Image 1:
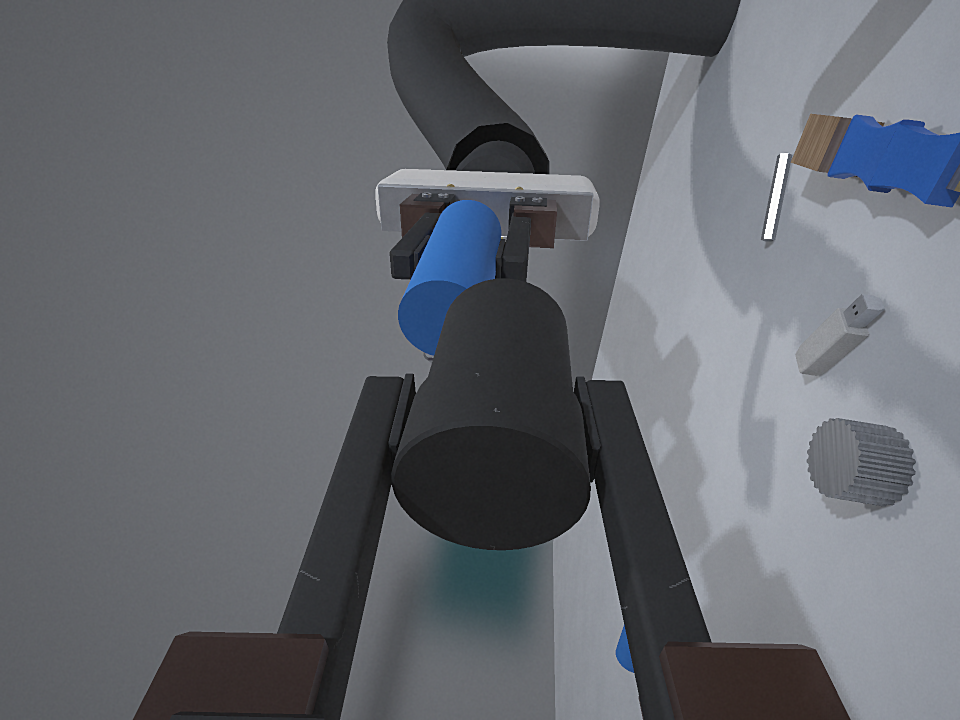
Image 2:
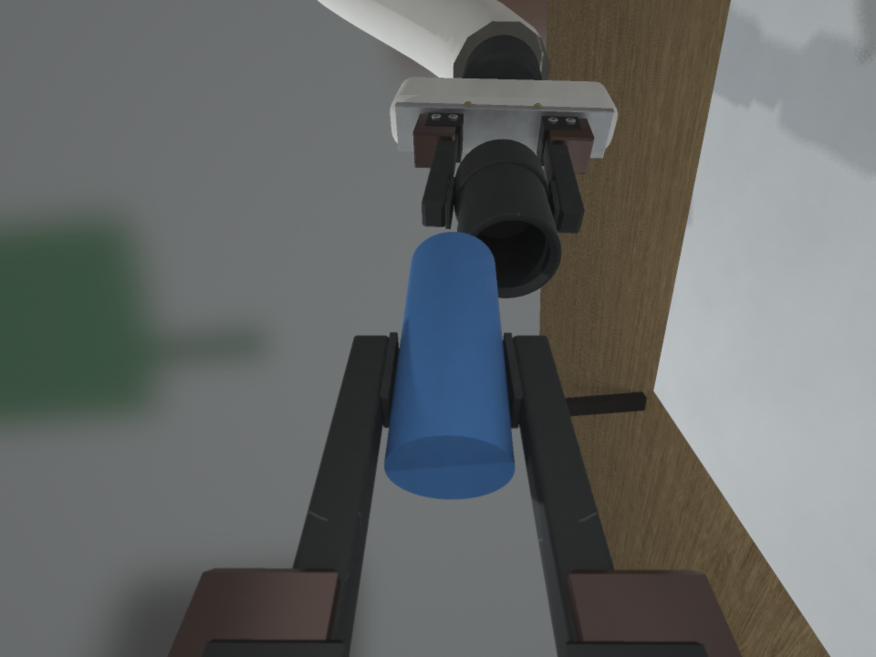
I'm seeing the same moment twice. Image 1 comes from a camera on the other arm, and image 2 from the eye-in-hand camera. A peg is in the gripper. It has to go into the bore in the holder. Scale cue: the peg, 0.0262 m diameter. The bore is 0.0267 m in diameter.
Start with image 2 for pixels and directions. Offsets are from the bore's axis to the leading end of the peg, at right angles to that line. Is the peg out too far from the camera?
No
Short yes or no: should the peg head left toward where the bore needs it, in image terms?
No
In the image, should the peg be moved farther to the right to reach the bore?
Yes
